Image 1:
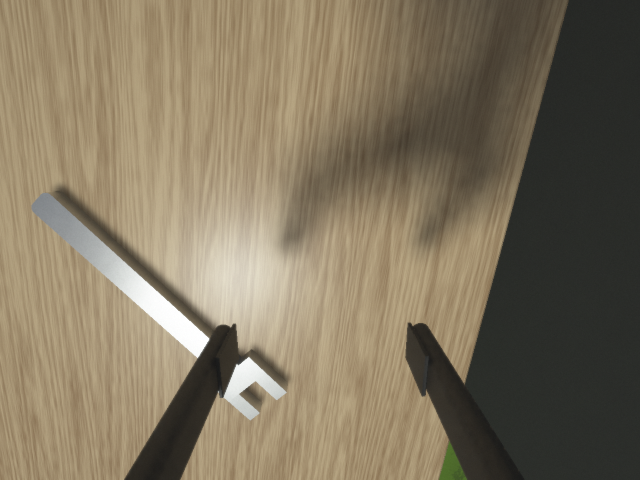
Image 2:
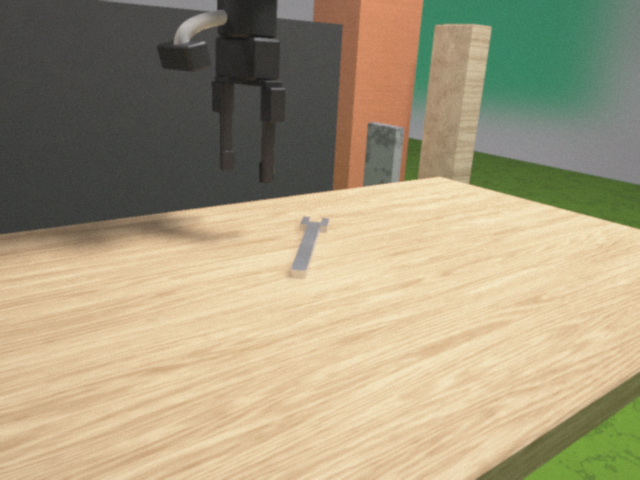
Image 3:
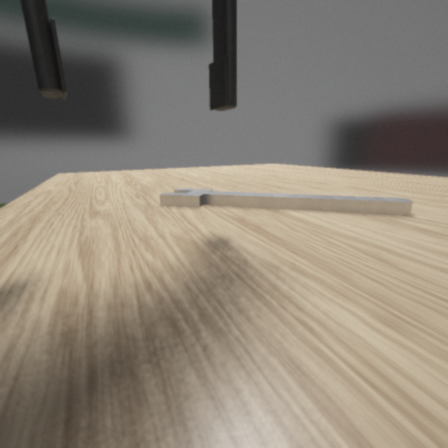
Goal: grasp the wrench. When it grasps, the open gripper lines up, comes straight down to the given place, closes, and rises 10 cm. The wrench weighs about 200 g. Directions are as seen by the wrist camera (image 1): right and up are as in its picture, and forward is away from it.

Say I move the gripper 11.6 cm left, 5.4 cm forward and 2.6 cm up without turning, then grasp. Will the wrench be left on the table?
No
